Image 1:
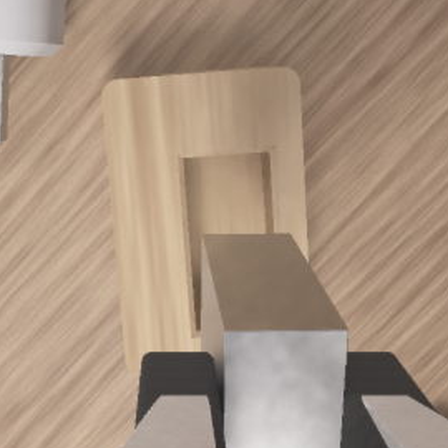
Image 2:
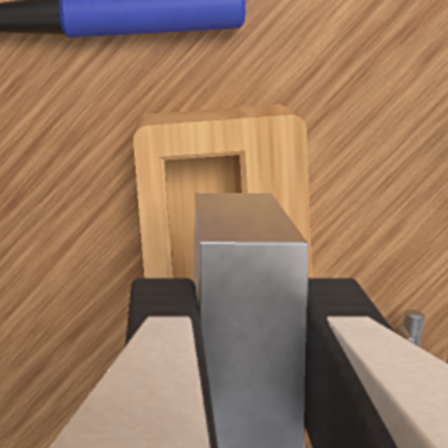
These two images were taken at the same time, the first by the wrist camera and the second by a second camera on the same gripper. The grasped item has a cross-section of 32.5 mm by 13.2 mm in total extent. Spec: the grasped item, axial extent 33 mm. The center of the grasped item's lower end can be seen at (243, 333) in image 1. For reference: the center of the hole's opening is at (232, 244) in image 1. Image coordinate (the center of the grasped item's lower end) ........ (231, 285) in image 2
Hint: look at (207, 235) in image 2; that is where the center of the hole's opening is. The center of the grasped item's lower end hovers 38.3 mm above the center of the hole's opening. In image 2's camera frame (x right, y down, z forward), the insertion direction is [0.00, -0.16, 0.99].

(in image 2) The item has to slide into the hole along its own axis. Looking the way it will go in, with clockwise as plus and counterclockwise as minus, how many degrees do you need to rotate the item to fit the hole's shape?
-4.3°
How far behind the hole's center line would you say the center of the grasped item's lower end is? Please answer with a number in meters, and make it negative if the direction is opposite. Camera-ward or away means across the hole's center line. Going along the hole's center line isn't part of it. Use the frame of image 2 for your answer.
-0.0037
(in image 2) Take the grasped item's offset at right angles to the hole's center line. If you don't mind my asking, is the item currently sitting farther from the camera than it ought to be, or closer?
closer
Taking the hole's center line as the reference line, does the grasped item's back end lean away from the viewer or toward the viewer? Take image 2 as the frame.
Toward
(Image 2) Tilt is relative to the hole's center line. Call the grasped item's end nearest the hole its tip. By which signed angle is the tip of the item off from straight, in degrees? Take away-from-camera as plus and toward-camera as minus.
+4.9°
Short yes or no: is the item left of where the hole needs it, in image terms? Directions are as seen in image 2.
No
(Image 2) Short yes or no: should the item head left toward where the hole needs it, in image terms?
Yes
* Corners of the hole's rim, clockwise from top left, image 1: (183, 158), (270, 152), (279, 326), (196, 332)
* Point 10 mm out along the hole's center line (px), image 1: (236, 257)
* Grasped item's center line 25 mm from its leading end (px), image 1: (270, 426)
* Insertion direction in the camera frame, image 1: [0.00, -0.16, 0.99]
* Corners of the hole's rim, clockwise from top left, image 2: (163, 161), (240, 155), (249, 307), (175, 312)
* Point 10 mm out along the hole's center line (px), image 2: (210, 250)
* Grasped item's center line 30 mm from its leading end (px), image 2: (250, 362)
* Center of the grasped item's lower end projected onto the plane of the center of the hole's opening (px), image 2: (213, 218)
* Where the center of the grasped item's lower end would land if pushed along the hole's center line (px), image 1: (225, 264)
